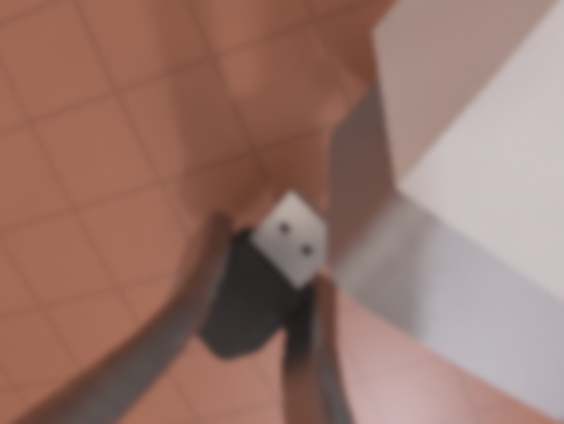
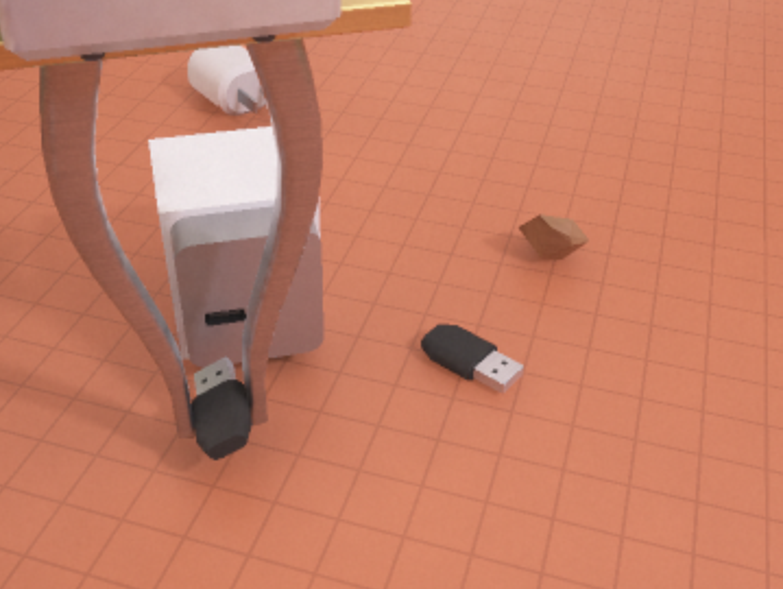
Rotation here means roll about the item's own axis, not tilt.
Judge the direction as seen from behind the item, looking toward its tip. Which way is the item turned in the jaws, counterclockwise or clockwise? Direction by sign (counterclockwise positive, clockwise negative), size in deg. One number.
26

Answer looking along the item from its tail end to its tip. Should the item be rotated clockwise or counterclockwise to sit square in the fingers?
Clockwise

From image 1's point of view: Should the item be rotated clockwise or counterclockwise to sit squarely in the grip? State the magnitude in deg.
Counterclockwise, 26°

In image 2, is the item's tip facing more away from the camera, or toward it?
Away
